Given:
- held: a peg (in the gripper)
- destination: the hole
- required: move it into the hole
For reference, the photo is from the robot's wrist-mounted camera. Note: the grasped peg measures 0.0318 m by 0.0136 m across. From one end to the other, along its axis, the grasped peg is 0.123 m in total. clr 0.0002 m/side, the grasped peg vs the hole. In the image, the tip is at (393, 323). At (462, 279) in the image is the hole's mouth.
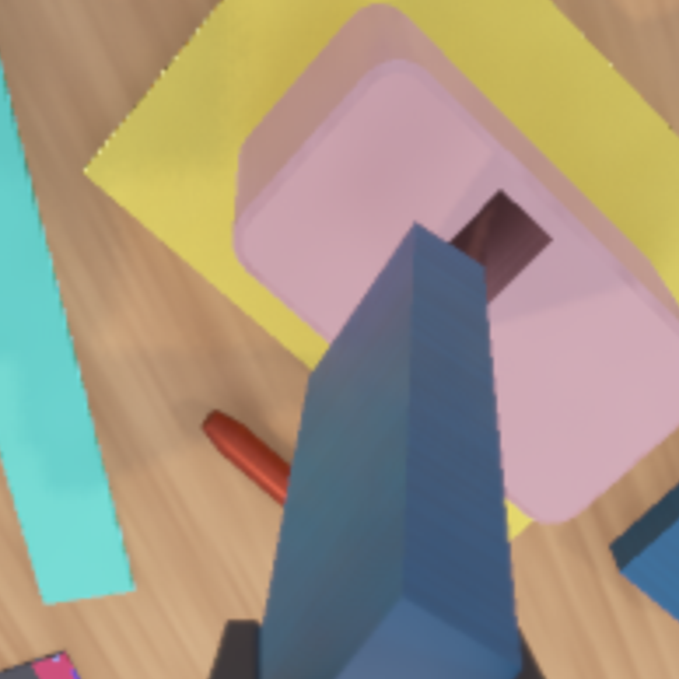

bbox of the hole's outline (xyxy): [374, 188, 554, 365]
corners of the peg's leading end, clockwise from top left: (414, 220), (484, 266), (374, 418), (308, 376)
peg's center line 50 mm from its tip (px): (386, 445)
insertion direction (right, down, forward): [0.01, -0.54, 0.84]
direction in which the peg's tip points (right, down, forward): [0.10, -0.53, 0.84]
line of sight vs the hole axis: 20°
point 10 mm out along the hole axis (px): (468, 298)
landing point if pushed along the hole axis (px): (383, 268)
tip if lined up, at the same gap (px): (480, 335)
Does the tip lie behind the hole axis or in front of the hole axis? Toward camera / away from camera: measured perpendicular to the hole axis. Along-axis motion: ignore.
in front
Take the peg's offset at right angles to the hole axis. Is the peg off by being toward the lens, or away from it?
Toward the lens, 6 mm.
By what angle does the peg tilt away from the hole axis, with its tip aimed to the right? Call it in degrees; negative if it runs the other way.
+5
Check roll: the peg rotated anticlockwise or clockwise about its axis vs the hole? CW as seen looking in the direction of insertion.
anticlockwise
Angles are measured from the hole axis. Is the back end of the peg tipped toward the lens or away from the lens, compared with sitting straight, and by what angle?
Toward the lens, 2°
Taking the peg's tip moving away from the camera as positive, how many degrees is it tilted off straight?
2°
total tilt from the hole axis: 5°
